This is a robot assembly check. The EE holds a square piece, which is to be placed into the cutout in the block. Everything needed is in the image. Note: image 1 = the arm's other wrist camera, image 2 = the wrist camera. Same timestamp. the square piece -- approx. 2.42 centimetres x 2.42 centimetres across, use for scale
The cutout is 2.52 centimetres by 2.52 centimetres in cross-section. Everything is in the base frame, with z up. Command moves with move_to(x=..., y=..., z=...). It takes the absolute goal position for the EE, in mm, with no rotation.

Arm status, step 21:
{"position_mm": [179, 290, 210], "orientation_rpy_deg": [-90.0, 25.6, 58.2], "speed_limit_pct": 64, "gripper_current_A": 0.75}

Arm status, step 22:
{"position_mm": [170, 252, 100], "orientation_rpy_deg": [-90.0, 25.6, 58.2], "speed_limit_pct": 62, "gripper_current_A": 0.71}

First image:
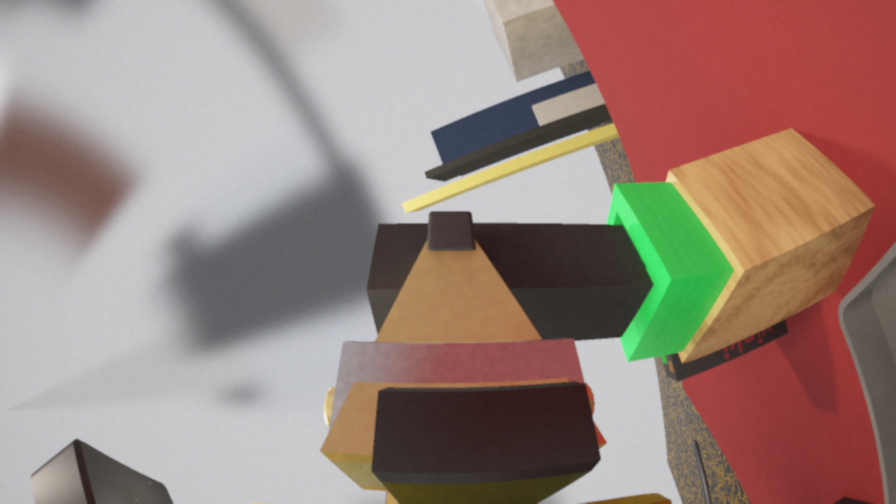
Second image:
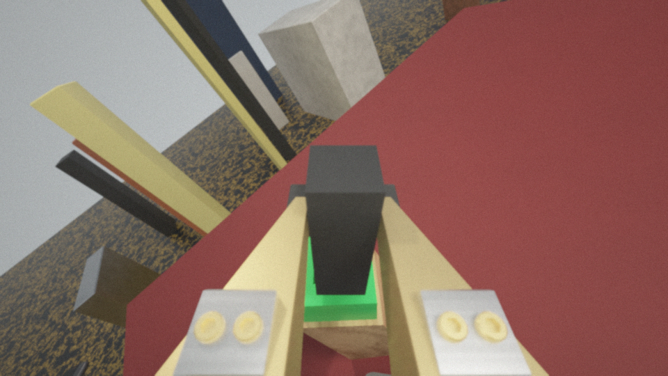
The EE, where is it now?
[170, 252, 100]
